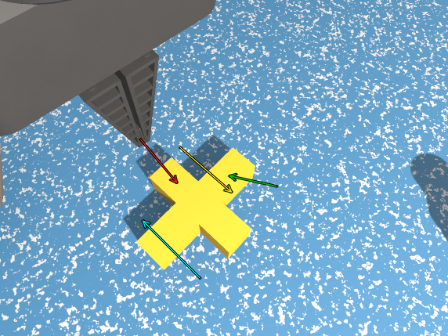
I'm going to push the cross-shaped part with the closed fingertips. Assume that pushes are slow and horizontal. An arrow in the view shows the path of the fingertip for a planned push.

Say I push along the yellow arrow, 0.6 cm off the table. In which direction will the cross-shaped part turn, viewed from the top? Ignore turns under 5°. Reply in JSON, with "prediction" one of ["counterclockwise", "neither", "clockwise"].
{"prediction": "clockwise"}
